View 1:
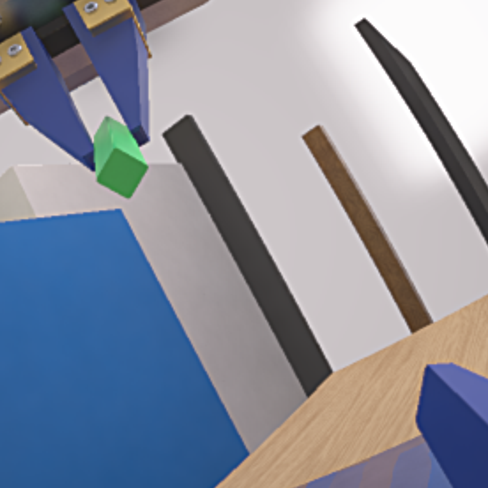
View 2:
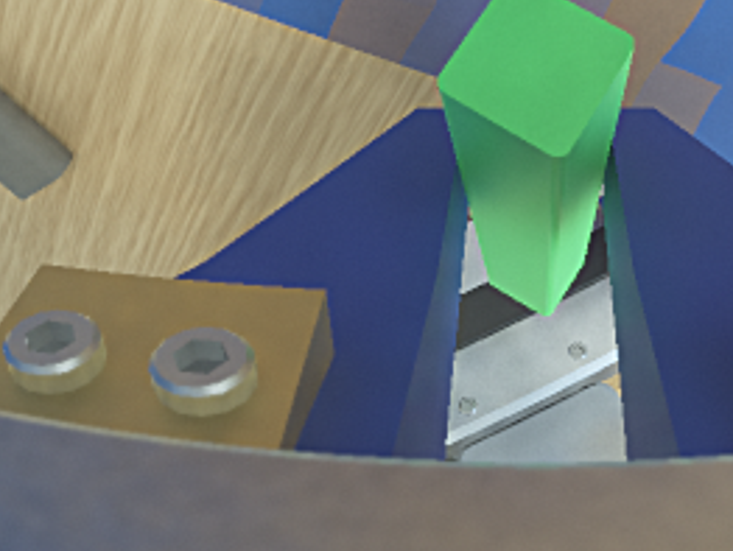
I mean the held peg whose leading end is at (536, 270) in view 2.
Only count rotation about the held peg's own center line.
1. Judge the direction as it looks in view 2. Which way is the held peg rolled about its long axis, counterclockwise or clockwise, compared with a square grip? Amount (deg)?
Clockwise, 32 degrees

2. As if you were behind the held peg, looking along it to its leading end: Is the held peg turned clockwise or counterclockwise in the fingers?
Clockwise

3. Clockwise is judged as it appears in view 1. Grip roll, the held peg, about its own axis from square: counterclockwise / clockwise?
Counterclockwise
